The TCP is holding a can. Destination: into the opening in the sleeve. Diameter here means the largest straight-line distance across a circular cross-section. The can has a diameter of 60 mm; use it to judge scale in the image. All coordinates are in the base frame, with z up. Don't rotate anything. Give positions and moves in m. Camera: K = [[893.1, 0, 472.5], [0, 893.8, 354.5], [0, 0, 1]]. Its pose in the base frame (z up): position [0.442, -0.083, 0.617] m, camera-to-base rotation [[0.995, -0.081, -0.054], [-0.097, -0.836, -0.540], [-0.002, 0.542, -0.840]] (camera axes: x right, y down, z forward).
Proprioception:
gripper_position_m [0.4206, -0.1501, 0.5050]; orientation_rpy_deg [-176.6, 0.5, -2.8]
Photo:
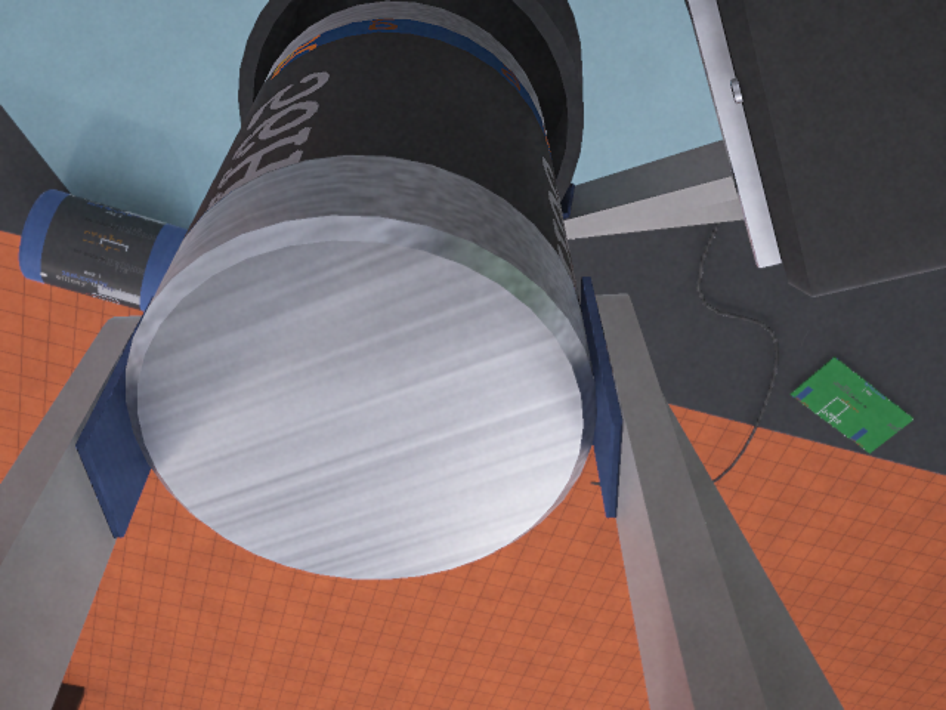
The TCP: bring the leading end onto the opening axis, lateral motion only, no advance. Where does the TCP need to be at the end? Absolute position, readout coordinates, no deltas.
[0.4223, -0.1465, 0.5053]
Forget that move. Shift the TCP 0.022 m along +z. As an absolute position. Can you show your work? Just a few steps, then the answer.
Now at [0.4206, -0.1501, 0.5050]
Move by [0.0000, 0.0000, 0.0220]
x: 0.4206 + 0.0000 = 0.4206
y: -0.1501 + 0.0000 = -0.1501
z: 0.5050 + 0.0220 = 0.5270
=> [0.4206, -0.1501, 0.5270]
